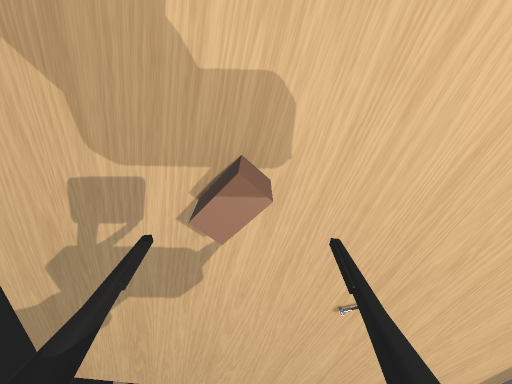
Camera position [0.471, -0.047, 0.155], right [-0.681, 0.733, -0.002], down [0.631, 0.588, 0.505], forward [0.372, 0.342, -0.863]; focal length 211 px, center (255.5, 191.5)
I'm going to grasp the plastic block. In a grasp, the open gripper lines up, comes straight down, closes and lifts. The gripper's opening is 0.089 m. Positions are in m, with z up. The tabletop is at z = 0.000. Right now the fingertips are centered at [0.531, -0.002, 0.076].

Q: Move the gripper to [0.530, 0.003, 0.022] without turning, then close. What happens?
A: It slips out as the fingers close.
